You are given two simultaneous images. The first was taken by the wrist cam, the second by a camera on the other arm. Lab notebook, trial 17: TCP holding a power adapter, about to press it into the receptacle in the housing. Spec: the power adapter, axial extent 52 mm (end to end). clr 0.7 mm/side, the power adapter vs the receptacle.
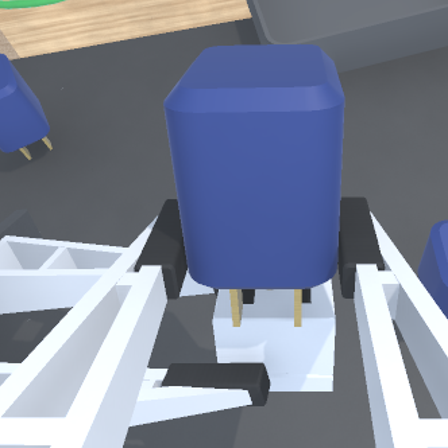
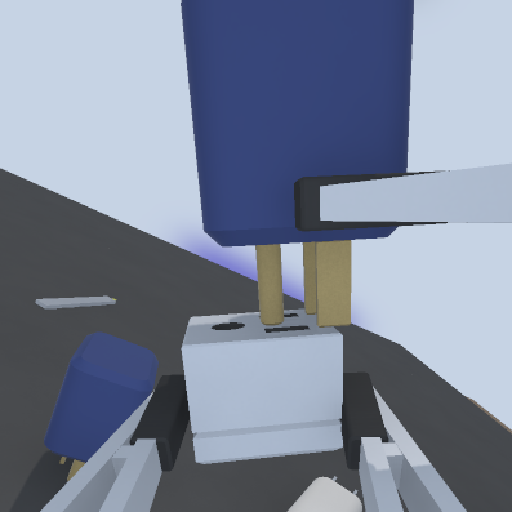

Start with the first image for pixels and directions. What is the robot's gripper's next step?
Move the power adapter 0.0018 m to the right and 0.0087 m further from the camera. Then push it straight in.
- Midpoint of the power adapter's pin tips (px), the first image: (269,301)
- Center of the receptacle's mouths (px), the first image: (275,277)
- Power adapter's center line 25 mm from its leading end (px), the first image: (264,203)
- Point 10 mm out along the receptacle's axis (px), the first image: (274,242)
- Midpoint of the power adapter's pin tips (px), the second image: (301,321)
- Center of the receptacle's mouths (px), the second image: (257,324)
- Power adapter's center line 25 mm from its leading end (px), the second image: (296,185)
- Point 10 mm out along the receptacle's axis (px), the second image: (253,273)
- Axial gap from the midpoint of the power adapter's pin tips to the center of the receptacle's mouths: 0.0002 m
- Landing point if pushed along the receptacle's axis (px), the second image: (301,322)
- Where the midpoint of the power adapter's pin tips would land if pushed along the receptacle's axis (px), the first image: (269,302)
